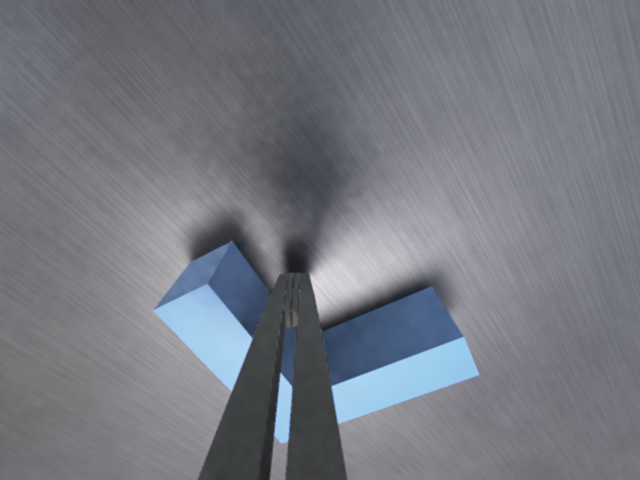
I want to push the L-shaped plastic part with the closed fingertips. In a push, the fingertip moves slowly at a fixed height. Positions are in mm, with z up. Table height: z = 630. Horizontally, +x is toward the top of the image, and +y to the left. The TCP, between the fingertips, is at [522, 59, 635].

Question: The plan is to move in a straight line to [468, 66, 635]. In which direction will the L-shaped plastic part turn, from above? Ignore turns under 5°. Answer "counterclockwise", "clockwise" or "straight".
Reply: counterclockwise
